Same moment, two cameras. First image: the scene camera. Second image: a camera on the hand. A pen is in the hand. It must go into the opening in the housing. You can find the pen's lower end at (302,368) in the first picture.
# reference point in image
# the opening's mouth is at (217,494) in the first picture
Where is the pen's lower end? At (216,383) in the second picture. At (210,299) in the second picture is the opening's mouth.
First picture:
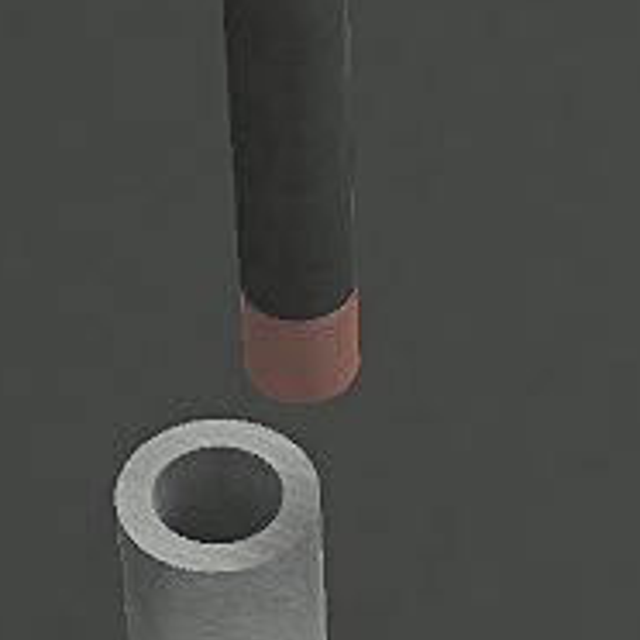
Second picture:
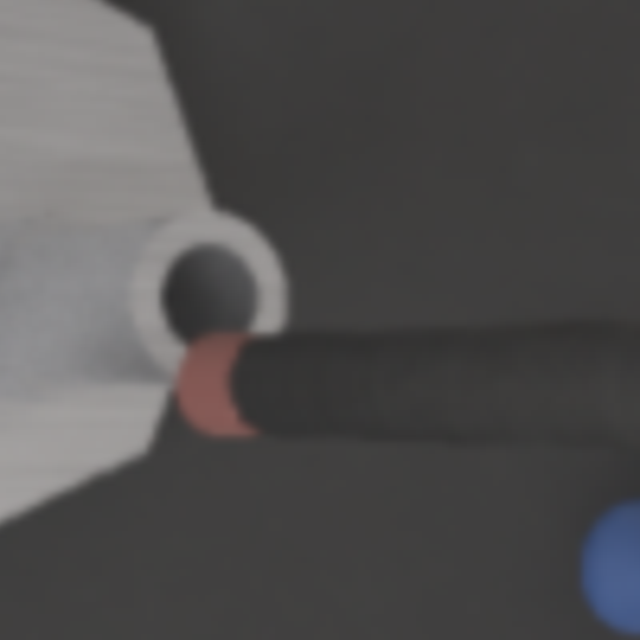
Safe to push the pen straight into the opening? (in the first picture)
No. Shift the pen 8.6 mm left and 6.1 mm towards the camera. Then push it straight in.
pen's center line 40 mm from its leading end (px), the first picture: (287,44)
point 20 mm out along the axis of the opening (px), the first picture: (207,345)
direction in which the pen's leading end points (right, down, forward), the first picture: [-0.04, 0.56, 0.83]
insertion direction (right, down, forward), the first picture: [-0.04, 0.56, 0.83]
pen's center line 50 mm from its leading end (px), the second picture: (500,383)
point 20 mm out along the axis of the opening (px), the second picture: (305,292)
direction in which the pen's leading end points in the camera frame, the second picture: [-0.60, 0.00, 0.80]
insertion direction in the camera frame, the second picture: [-0.60, 0.00, 0.80]
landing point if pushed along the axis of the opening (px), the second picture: (171,383)
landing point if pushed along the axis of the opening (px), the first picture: (305,442)

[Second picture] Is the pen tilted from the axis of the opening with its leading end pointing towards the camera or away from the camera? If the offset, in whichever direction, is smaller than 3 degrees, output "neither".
neither
